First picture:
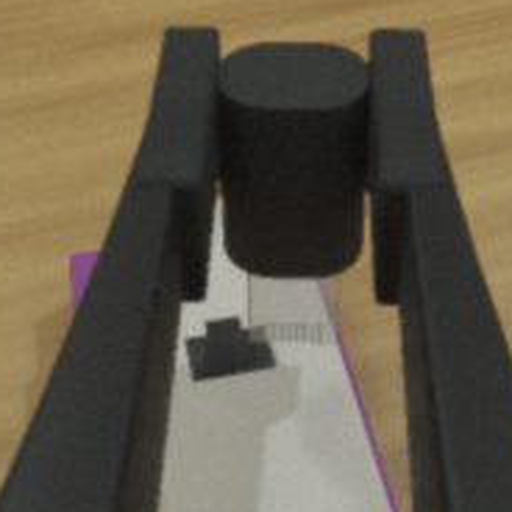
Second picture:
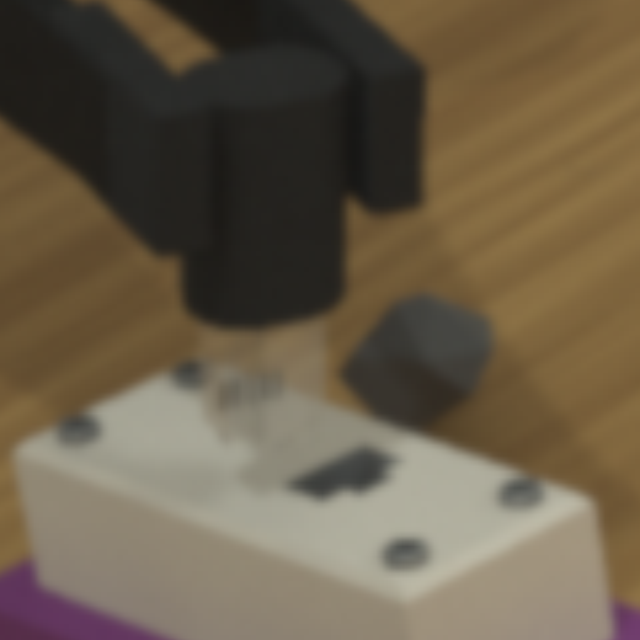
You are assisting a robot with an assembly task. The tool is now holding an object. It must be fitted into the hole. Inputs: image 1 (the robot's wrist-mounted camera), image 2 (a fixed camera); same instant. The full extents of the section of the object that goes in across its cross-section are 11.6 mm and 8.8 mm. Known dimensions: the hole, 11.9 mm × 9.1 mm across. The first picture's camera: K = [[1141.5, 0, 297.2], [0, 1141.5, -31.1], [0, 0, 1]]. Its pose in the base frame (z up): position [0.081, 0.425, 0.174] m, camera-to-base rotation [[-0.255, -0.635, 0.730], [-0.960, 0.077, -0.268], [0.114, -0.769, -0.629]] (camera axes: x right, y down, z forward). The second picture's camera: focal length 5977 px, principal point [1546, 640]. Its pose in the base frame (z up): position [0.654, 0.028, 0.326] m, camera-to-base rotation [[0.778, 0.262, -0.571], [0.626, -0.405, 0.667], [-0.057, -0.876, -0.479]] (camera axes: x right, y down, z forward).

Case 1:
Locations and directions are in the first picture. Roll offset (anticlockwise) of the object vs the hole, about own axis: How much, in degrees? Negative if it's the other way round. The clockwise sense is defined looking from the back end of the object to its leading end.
-16
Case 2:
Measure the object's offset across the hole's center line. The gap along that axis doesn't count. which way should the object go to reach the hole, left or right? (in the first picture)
left
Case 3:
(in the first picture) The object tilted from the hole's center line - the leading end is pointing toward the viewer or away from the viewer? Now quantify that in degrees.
Toward, 7°
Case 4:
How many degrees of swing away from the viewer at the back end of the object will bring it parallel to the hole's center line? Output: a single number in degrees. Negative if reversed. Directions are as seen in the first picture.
-7
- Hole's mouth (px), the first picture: [230, 353]
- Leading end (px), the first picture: [293, 324]
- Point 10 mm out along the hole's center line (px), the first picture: [235, 311]
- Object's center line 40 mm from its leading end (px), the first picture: [293, 88]
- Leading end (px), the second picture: [263, 421]
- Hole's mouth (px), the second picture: [343, 473]
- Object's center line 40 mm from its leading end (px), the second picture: [262, 94]
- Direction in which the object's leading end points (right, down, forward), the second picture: [-0.11, 0.85, 0.51]
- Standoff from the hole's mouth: 8.9 mm
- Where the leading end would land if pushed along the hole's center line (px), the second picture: [276, 493]
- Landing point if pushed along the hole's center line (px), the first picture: [286, 360]
